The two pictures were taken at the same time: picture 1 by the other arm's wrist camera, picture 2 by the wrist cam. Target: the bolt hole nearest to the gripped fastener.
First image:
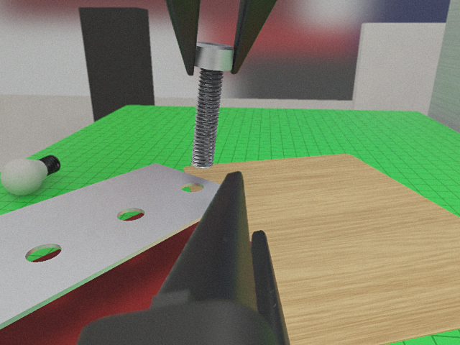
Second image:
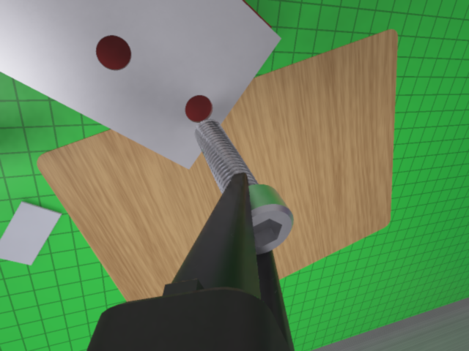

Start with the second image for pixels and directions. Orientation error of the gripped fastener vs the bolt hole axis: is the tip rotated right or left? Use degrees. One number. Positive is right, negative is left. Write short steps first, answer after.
Tip at (208, 131)
50 mm back along its center line: (230, 172)
If it were straight, that would be at (234, 162)
The difference has a component of 3.3 px left
At about 1.68 px/mm, that's 3.3 / 1.68 = 2.0 mm
Its tail end leans asin(2.0 / 50) = 2° that way, so its tip points right
Answer: 2

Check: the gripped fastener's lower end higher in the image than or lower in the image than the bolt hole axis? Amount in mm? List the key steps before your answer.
Tip at (208, 131), bolt hole at (199, 109)
Gap along the axis ≈ 21.9 mm
Pushed straight in, it lands at (199, 121)
Its miss has a component of 12.3 px down in the image
Scale that way ≈ 1.31 px/mm
Offset = 12.3 / 1.31 = 9.4 mm
Answer: 9.4 mm lower

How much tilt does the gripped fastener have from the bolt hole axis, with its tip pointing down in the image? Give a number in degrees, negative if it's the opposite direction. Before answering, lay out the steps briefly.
Tip at (208, 131)
50 mm back along its center line: (230, 172)
If it were straight, that would be at (234, 162)
The difference has a component of 9.7 px down in the image
At about 1.57 px/mm, that's 9.7 / 1.57 = 6.2 mm
Its tail end leans asin(6.2 / 50) = 7° that way, so its tip points up in the image
Answer: -7

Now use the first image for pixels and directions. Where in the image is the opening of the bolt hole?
(192, 187)

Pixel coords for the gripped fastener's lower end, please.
(202, 164)

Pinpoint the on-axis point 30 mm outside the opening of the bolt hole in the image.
(191, 155)

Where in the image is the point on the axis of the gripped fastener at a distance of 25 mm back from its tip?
(204, 137)

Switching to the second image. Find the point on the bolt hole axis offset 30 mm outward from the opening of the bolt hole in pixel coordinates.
(211, 122)

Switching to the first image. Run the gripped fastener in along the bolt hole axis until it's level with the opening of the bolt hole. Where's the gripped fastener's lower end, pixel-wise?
(202, 187)
